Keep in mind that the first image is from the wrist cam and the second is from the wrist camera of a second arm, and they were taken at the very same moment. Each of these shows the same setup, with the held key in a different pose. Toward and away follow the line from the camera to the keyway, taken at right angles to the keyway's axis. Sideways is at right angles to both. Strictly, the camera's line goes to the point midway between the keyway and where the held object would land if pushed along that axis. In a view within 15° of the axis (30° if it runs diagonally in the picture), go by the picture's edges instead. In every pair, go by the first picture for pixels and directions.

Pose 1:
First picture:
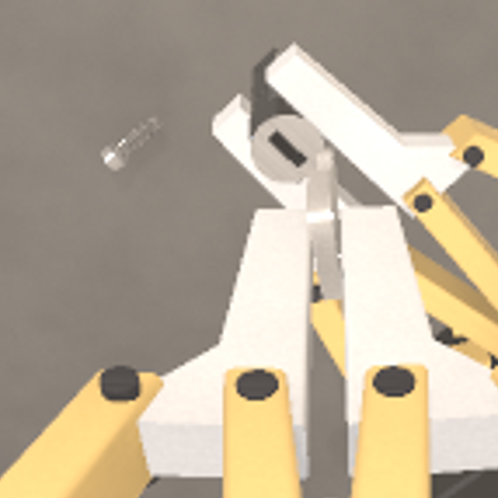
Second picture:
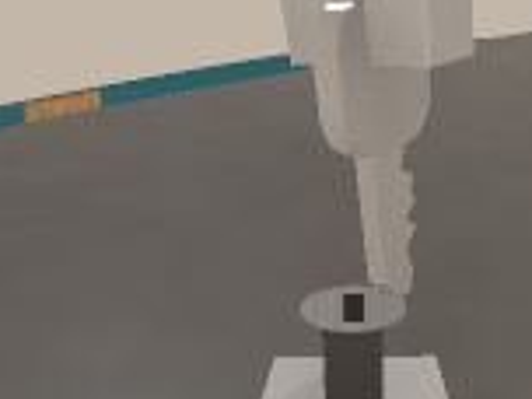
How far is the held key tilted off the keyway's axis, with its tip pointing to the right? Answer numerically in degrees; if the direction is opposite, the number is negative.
4

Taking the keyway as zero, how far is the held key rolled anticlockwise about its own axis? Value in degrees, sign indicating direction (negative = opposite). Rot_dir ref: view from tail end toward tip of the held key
-35

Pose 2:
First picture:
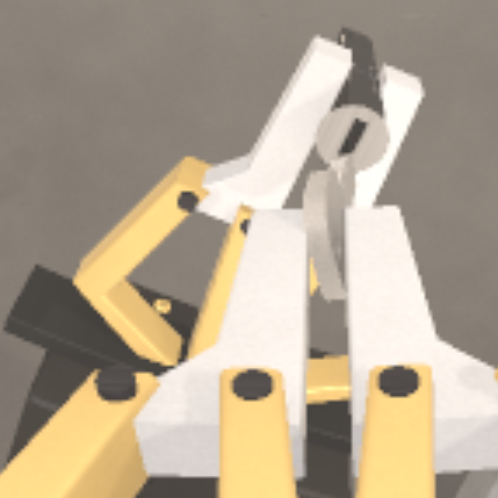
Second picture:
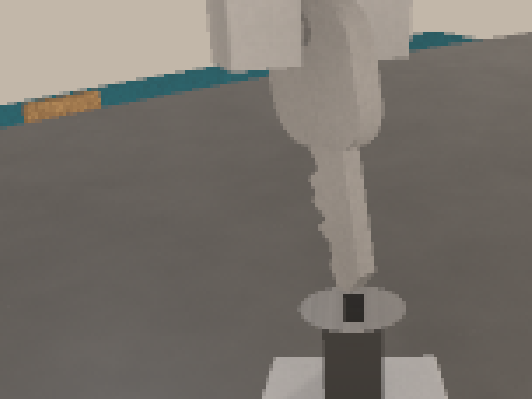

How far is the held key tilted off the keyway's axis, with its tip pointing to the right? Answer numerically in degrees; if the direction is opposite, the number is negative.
6

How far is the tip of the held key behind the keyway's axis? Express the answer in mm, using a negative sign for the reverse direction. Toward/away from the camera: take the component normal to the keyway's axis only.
2

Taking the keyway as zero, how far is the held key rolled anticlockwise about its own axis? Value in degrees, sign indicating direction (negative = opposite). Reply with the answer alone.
38

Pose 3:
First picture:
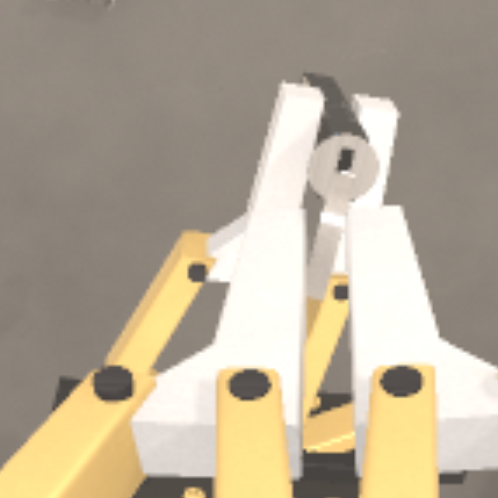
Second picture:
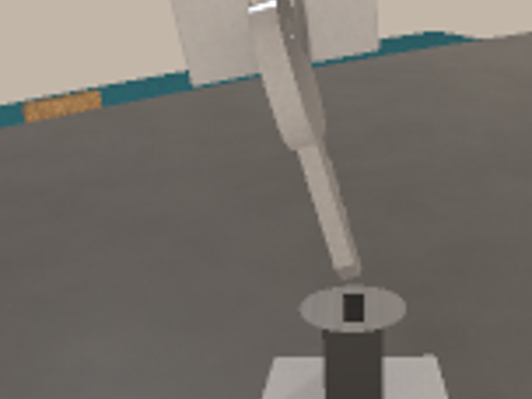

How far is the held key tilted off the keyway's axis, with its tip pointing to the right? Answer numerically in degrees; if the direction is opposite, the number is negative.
13

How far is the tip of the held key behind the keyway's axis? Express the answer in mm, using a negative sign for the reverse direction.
0

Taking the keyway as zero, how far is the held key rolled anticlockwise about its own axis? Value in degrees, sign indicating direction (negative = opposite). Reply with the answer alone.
-1
